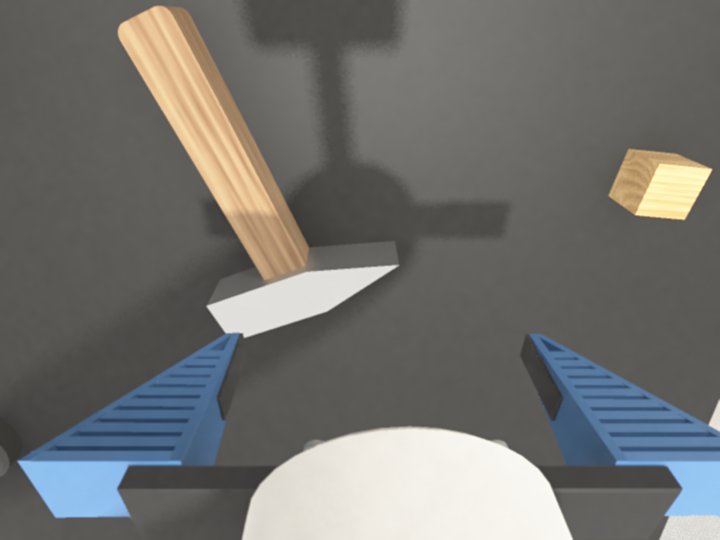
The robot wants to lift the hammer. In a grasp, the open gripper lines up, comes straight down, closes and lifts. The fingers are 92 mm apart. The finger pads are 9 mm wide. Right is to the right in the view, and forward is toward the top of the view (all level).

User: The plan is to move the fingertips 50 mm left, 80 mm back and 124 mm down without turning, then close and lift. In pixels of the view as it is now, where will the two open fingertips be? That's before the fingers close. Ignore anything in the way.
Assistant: (230, 311) and (364, 311)

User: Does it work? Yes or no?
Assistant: No
